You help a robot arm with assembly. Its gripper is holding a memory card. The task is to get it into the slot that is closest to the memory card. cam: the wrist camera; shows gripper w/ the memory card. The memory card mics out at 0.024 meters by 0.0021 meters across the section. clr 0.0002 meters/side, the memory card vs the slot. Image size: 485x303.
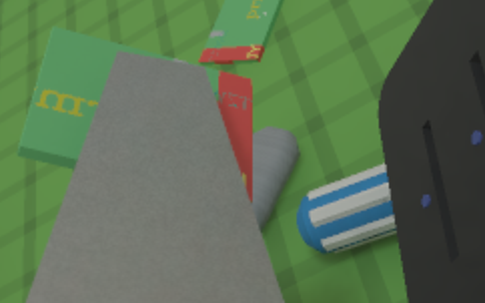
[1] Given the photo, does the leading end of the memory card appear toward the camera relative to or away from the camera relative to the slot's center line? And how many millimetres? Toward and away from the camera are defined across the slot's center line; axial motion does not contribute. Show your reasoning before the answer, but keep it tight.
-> Leading end at [250, 140], slot at [439, 186]
Gap along the axis ≈ 29.6 mm
Pushed straight in, it lands at [436, 172]
Its miss has a component of 4.5 px away from the camera
Scale that way ≈ 3.08 px/mm
Offset = 4.5 / 3.08 = 1.5 mm
=> 1.5 mm away

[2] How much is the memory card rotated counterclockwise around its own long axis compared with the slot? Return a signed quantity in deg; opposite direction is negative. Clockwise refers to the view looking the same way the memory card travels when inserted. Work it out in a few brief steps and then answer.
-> Across its leading end, its midline runs from [250, 83] to [250, 206]
Matched to the slot, that would run from [251, 80] to [248, 209]
So it's rolled about 4° counterclockwise
=> 4

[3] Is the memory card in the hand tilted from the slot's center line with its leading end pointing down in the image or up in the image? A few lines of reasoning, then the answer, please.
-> Leading end at [250, 140]
30 mm back along its center line: [49, 89]
If it were straight, that would be at [46, 105]
The difference has a component of 16.3 px up in the image
At about 7.12 px/mm, that's 16.3 / 7.12 = 2.3 mm
Its rear end leans asin(2.3 / 30) = 4° that way, so its leading end points down in the image
=> Down

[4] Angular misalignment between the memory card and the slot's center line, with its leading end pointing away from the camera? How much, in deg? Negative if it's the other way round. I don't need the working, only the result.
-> 1
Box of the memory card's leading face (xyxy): [247, 79, 252, 210]
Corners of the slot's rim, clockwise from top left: [428, 118], [459, 254], [450, 263], [422, 127]
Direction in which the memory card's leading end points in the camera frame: [0.95, 0.26, 0.17]
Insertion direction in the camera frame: [0.97, 0.18, 0.15]
